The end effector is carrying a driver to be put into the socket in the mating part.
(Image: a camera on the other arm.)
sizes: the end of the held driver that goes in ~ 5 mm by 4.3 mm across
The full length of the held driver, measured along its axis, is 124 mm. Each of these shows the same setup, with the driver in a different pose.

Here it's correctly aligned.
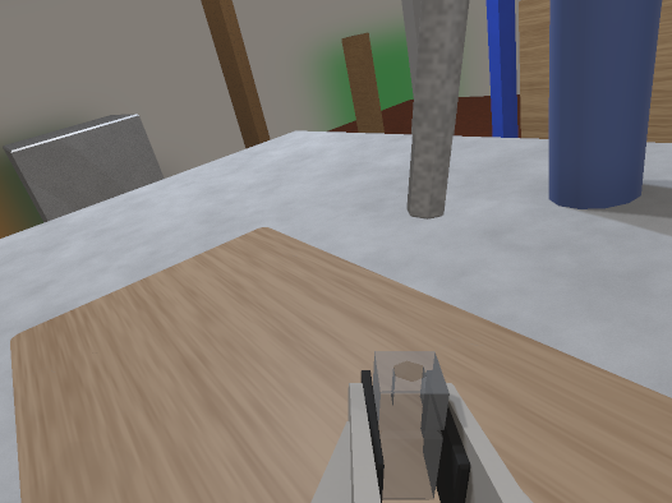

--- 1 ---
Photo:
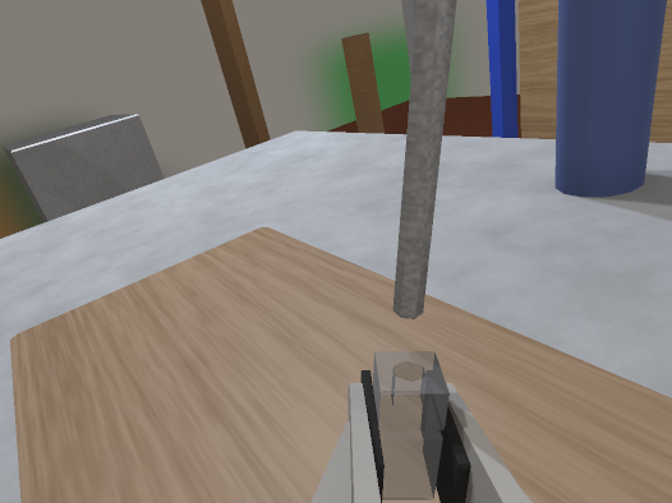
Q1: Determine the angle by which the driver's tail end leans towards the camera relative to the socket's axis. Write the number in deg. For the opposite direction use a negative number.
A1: -4

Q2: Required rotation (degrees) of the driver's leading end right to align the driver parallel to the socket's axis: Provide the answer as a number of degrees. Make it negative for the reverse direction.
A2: 0

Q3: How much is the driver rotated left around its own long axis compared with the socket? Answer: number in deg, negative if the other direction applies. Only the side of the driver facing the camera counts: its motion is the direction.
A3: -21

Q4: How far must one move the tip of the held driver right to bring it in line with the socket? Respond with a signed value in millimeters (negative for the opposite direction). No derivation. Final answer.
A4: +1.1

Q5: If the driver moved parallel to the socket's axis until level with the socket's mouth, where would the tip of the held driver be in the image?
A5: [405, 337]

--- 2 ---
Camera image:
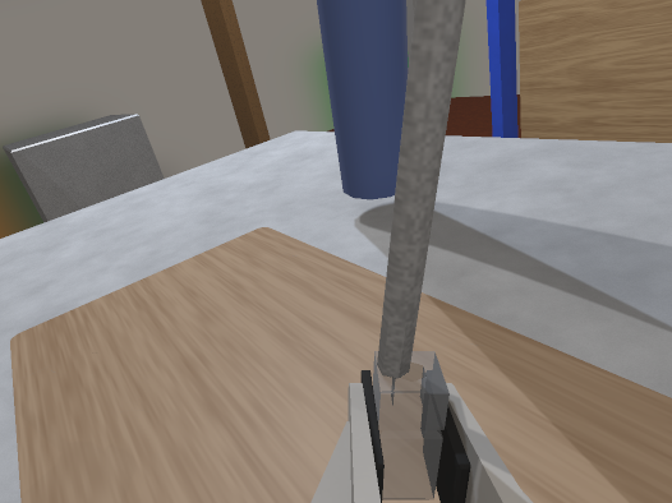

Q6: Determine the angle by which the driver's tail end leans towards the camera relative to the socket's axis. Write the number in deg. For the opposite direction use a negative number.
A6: +3

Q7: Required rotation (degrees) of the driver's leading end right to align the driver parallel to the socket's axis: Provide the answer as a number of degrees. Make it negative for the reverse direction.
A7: +2

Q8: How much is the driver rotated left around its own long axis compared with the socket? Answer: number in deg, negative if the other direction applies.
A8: -13

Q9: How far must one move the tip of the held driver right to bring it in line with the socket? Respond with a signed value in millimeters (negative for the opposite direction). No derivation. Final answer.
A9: +2.5

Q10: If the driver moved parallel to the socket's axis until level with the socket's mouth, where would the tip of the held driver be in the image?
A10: [392, 370]

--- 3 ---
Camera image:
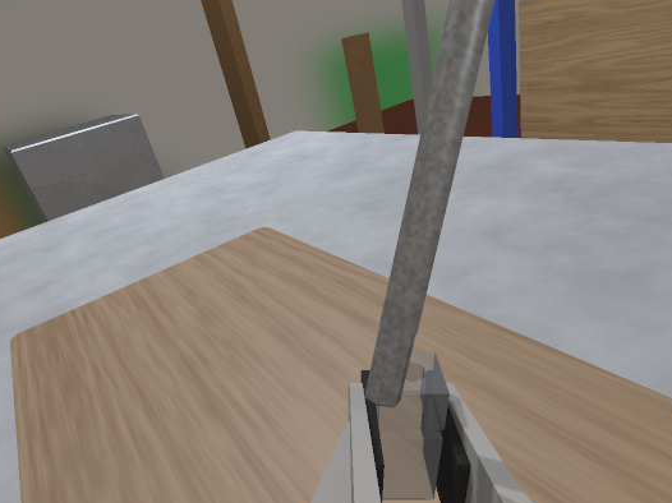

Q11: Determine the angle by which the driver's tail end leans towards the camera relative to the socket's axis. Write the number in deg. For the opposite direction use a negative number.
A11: -18

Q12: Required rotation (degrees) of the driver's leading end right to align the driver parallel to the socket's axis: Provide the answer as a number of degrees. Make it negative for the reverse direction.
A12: +8

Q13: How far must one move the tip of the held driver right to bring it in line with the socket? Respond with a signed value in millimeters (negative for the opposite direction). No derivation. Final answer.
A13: +3.5

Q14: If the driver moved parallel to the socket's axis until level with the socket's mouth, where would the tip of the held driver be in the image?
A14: [381, 412]
